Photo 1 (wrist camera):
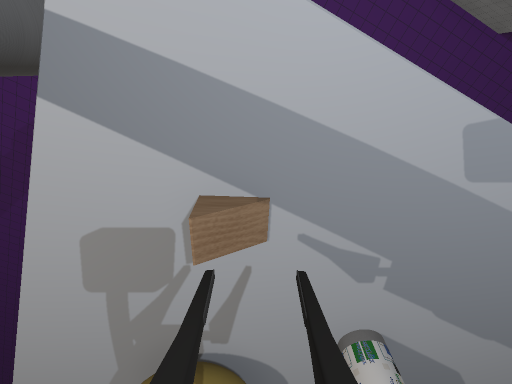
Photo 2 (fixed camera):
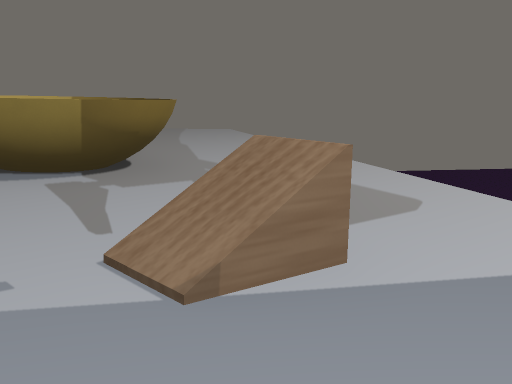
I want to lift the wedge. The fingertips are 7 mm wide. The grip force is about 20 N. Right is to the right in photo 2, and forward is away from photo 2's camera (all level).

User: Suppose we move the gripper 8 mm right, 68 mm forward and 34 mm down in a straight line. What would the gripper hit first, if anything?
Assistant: Nothing
